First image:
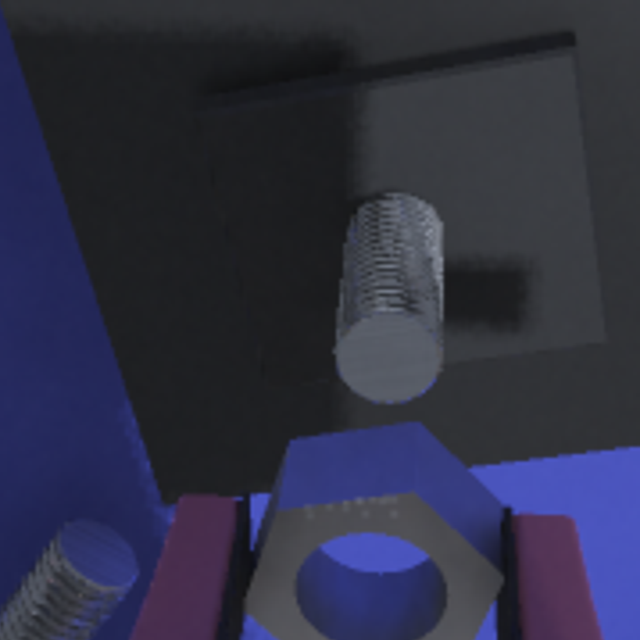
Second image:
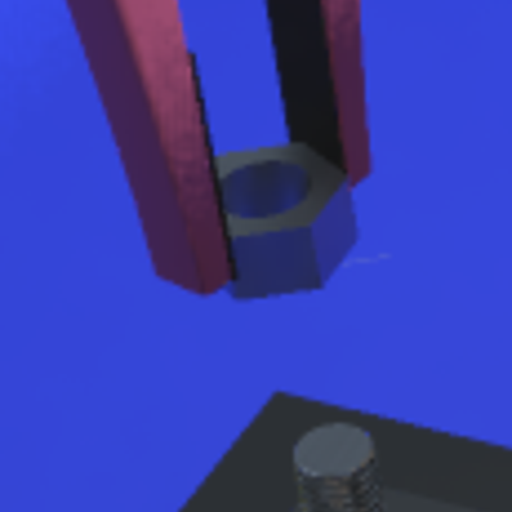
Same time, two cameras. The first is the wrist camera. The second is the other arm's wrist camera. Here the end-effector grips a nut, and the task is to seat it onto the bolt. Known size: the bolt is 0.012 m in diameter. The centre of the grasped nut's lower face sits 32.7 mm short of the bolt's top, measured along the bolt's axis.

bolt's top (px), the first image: [388, 360]
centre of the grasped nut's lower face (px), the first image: [377, 517]
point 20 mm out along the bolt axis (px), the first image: [383, 470]
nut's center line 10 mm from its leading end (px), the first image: [371, 592]
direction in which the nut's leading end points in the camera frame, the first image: [0.10, -0.54, 0.84]
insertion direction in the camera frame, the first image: [0.08, -0.54, 0.84]
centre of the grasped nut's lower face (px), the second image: [276, 252]
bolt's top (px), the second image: [333, 448]
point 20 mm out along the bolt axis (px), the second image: [314, 337]
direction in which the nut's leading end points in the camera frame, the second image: [0.08, 0.73, 0.68]
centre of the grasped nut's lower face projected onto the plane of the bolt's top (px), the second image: [309, 439]
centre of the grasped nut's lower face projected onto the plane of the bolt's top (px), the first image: [386, 327]

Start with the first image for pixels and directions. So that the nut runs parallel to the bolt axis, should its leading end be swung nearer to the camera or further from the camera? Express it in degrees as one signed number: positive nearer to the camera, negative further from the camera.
0

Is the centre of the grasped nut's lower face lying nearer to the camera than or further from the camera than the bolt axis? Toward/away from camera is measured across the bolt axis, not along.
nearer
